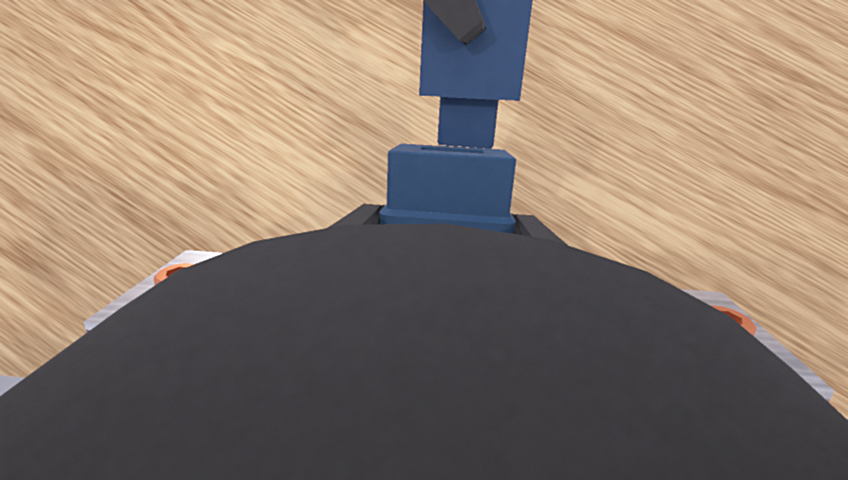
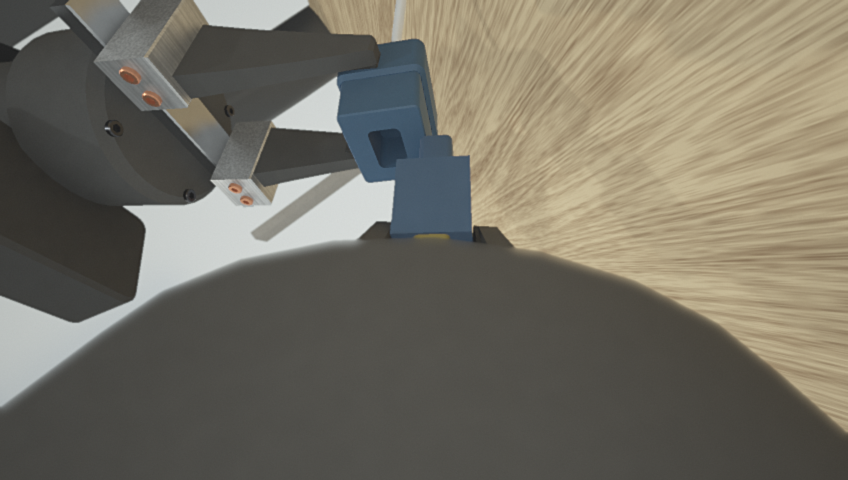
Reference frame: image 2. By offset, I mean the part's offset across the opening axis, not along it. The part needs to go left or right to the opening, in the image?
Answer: Left
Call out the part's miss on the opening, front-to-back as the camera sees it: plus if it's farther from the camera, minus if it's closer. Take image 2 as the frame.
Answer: +1 mm
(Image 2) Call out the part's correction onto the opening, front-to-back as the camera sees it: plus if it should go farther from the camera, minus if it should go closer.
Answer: -1 mm
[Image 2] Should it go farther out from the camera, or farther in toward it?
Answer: Farther in toward the camera, 1 mm.
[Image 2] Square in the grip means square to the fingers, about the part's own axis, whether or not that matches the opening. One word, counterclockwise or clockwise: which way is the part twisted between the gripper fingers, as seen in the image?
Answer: counterclockwise
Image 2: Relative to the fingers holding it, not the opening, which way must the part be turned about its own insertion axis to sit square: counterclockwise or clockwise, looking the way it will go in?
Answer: Clockwise
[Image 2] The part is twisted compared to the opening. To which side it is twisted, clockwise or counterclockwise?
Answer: Clockwise
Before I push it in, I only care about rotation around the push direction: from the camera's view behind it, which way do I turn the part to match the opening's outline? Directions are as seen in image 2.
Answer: Counterclockwise
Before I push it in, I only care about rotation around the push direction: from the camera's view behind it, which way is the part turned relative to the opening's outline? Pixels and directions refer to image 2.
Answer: Clockwise
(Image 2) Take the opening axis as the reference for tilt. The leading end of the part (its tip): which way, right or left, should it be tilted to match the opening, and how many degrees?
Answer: Left, 2.2°
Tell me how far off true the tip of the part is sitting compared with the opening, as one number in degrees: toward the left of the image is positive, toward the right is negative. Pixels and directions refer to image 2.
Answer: -2.2°
